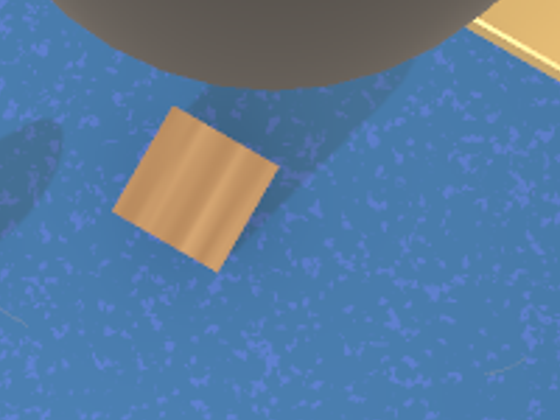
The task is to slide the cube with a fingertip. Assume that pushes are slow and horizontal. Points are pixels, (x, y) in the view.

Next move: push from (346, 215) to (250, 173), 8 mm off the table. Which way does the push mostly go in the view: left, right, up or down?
left

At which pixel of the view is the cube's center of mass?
(197, 190)

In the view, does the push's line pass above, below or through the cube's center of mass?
Above it

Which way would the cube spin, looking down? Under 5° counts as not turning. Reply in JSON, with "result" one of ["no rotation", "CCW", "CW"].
{"result": "CCW"}
